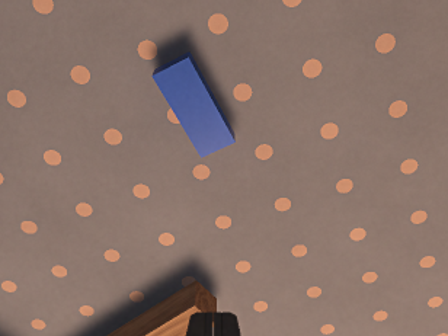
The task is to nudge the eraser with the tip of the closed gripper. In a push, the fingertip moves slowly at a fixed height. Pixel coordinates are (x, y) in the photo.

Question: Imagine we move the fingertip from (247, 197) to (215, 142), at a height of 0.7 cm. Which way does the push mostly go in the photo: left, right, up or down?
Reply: up

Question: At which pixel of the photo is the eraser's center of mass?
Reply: (195, 106)

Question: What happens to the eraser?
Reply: It slides along with almost no turn.
